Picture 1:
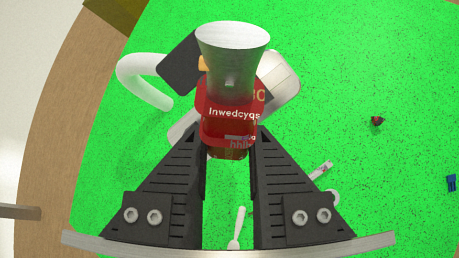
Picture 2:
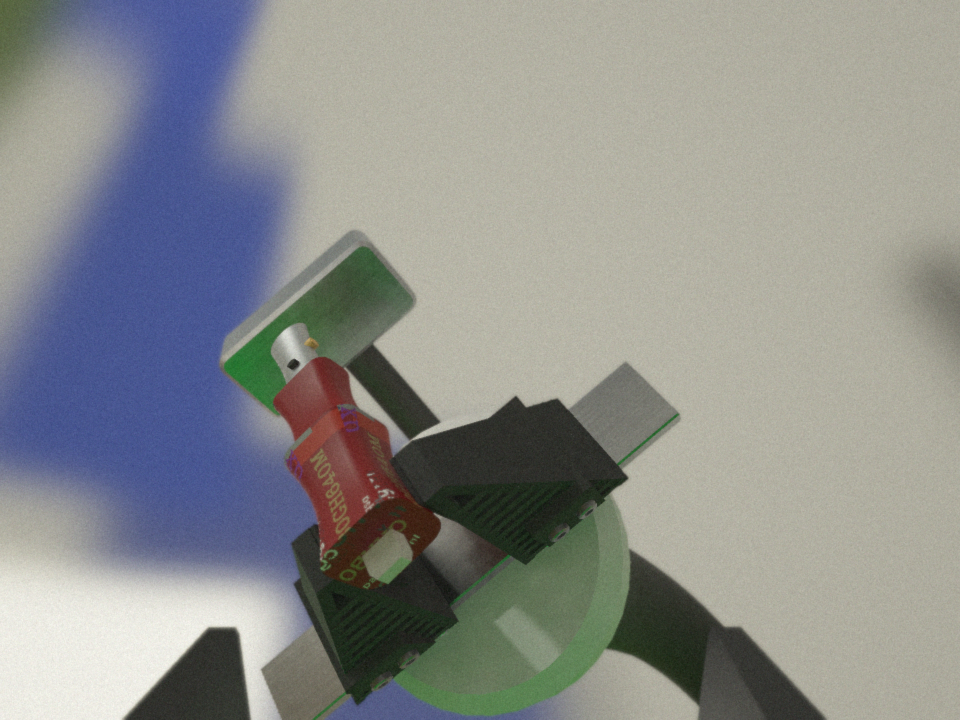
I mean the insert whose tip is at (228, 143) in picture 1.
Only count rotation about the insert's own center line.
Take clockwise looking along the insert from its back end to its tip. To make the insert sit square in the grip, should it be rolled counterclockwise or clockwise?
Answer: Counterclockwise
